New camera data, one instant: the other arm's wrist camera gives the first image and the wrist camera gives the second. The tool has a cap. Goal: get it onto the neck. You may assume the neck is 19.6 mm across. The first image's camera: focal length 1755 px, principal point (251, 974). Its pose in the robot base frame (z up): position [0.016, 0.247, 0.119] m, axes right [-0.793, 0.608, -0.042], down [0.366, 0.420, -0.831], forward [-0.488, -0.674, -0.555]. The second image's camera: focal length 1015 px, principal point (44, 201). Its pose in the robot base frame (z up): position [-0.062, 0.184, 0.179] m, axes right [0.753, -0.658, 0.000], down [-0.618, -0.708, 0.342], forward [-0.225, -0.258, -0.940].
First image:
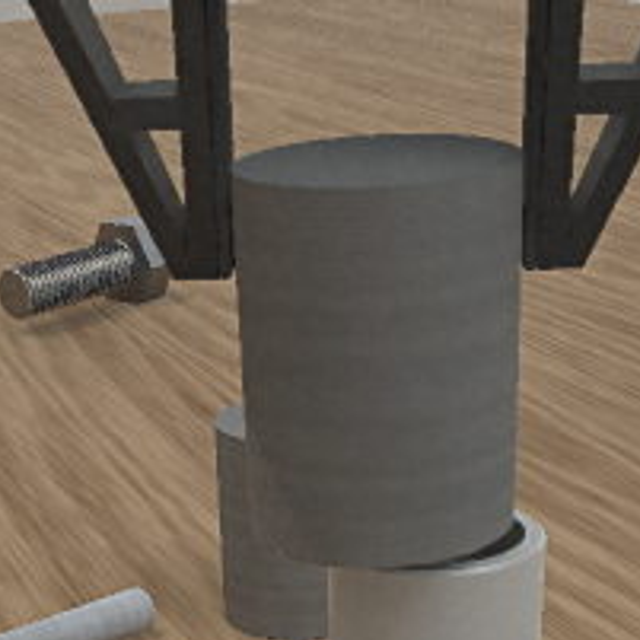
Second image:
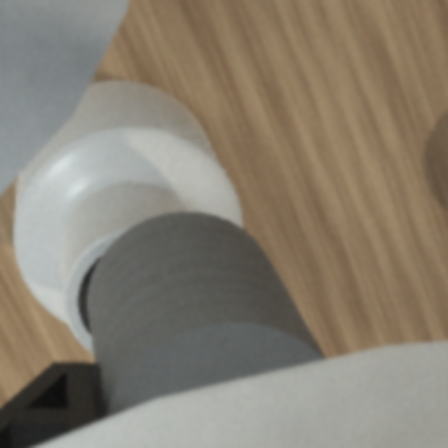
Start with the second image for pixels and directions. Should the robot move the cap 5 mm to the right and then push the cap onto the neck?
Not yet. That move goes the wrong way. Shift the cap 5 mm to the left. Then slide it straight on.
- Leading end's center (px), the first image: (381, 521)
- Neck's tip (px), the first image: (436, 532)
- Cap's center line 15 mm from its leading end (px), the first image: (379, 349)
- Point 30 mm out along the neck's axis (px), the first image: (442, 171)
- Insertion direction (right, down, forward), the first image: [0.04, 0.83, 0.56]
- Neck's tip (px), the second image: (141, 300)
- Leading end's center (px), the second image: (181, 299)
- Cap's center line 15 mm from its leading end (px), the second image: (201, 357)
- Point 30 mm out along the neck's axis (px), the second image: (168, 433)
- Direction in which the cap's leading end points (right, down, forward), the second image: [-0.02, -0.34, 0.94]
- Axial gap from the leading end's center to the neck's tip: 1 mm
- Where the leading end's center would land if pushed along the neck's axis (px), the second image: (180, 294)
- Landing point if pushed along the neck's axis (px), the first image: (381, 536)

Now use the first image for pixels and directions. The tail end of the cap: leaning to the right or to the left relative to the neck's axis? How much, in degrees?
1° left
